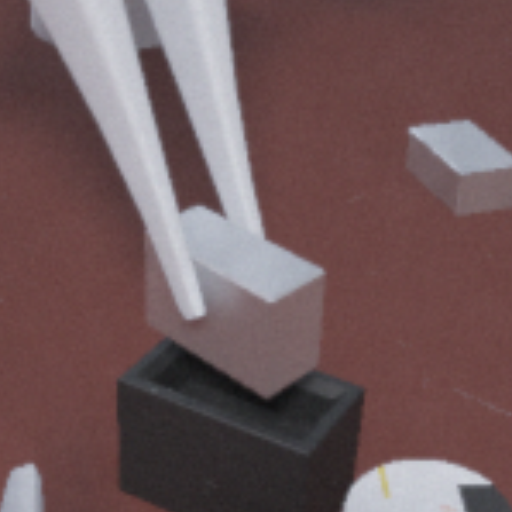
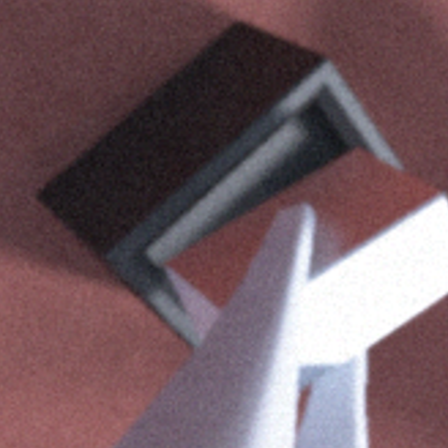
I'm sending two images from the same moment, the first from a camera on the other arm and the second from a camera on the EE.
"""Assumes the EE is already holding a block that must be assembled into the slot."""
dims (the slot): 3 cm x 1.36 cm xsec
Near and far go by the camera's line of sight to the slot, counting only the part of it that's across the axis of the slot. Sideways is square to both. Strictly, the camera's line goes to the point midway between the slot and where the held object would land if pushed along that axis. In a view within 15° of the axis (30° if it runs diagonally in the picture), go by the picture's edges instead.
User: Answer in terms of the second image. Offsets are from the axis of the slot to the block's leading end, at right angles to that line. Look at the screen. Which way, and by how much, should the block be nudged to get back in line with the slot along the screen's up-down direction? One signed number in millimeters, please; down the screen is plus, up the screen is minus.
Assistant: -2 mm
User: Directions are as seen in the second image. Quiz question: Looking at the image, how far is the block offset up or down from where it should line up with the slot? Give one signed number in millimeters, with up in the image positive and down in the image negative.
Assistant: -2 mm
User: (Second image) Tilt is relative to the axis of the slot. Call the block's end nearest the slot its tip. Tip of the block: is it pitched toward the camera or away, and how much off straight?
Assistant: Toward, 2°
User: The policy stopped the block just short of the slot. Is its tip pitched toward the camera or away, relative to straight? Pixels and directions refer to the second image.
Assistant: Its tip is pitched toward the camera.
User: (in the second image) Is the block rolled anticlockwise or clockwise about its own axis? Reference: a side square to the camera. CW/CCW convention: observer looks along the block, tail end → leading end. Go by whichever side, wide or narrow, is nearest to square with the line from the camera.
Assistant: clockwise
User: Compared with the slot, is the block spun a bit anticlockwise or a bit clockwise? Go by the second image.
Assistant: clockwise
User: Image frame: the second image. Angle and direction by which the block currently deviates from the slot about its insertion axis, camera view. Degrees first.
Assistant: 14° clockwise
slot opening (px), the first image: (241, 382)
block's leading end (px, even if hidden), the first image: (230, 346)
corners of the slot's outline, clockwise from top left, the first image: (149, 373), (189, 337), (334, 390), (298, 431)
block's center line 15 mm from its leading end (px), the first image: (232, 274)
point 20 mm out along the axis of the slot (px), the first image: (246, 286)
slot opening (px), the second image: (267, 212)
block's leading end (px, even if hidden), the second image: (279, 241)
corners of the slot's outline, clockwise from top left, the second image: (151, 256), (322, 101), (372, 171), (213, 322)
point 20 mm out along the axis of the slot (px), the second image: (344, 261)
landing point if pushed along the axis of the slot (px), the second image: (255, 225)
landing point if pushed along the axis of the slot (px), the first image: (229, 378)
